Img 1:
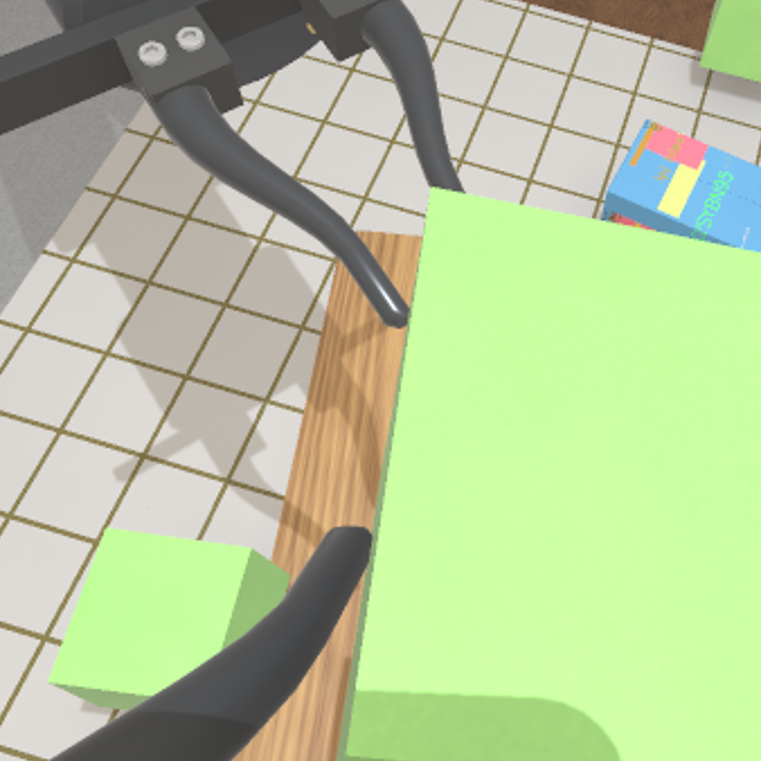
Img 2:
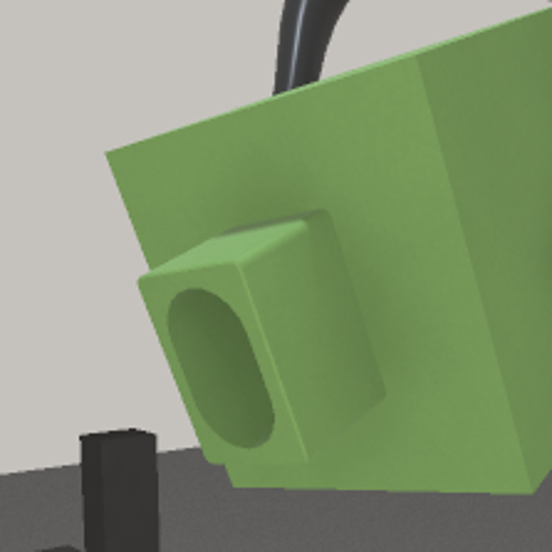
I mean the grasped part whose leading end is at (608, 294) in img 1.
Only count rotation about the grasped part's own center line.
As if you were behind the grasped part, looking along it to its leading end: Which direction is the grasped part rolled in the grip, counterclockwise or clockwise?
clockwise
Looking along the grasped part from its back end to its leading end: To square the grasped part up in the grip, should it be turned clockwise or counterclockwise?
counterclockwise
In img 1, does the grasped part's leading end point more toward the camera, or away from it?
away
